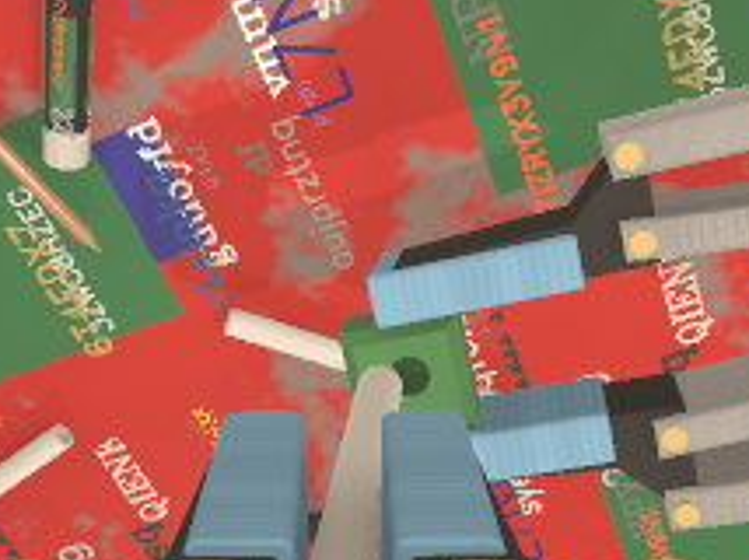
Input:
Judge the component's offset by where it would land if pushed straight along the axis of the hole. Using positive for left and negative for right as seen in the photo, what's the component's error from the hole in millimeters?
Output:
+5 mm

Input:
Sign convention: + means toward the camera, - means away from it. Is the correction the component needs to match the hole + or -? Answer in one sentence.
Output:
The correction is -.
